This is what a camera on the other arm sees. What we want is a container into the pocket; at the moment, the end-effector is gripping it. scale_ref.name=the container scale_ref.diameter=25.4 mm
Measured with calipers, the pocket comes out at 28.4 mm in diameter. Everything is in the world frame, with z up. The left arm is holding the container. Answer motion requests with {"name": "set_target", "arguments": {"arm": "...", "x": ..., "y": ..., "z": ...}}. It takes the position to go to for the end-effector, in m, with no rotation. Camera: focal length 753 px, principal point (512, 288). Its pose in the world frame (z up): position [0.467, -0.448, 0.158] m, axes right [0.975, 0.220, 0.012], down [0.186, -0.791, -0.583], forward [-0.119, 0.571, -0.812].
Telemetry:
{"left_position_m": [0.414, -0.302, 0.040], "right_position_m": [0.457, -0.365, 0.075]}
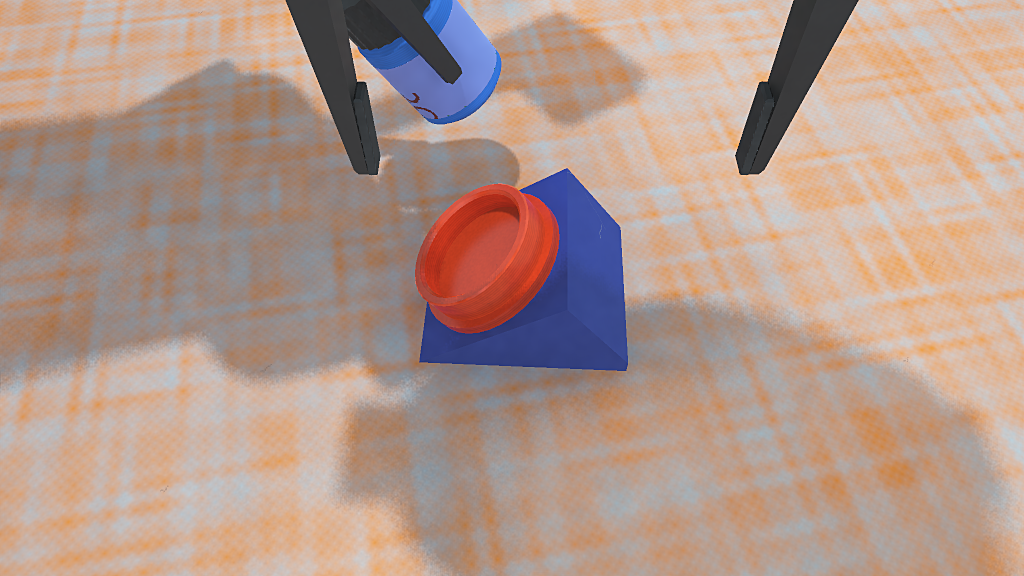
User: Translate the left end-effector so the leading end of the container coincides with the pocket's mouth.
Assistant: {"name": "set_target", "arguments": {"arm": "left", "x": 0.426, "y": -0.345, "z": 0.032}}
